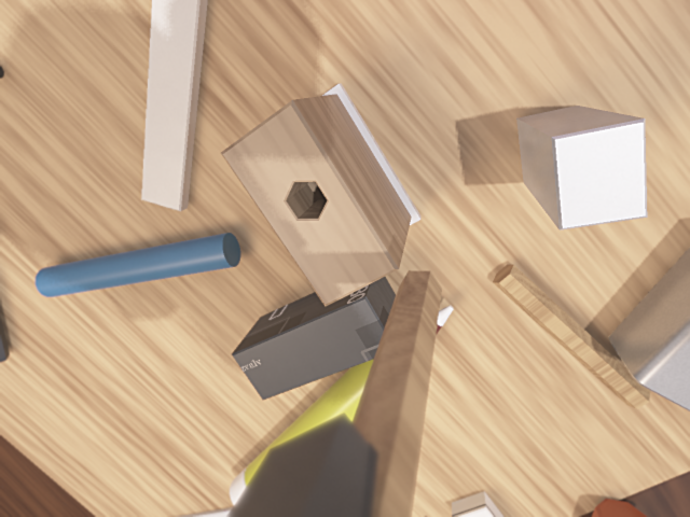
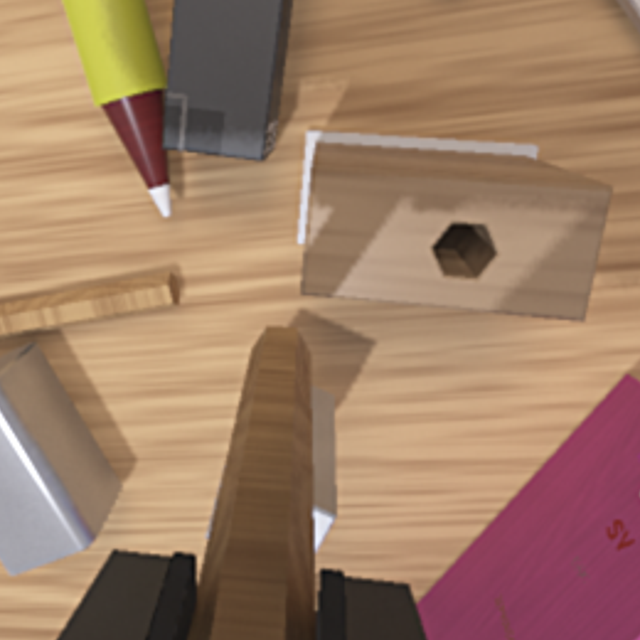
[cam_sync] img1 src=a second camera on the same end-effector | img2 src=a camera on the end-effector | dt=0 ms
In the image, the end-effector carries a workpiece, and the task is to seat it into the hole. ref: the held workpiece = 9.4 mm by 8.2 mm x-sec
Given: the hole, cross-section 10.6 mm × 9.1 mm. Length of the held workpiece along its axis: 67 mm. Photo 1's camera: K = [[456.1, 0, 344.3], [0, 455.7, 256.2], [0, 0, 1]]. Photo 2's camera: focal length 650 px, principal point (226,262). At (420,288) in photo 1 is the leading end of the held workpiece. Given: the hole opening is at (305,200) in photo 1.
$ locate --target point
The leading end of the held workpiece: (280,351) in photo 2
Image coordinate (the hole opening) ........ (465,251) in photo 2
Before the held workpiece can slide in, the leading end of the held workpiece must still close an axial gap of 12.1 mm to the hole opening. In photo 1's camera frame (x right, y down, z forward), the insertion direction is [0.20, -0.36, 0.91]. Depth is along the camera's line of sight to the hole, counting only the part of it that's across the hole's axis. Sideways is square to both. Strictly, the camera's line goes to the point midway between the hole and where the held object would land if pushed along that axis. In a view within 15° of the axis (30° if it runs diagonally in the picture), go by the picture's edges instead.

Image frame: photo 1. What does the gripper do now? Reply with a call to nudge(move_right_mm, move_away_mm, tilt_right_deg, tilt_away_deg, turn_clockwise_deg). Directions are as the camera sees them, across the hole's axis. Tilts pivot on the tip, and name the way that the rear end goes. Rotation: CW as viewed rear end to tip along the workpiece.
nudge(-32.4, -1.3, 3, -1, 2)
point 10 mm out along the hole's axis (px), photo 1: (293,211)
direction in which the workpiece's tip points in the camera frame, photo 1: [0.25, -0.35, 0.90]
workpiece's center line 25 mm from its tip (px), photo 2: (273,424)
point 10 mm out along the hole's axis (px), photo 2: (478,267)
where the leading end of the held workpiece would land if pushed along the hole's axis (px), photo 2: (285,324)
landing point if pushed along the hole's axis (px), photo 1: (422,267)
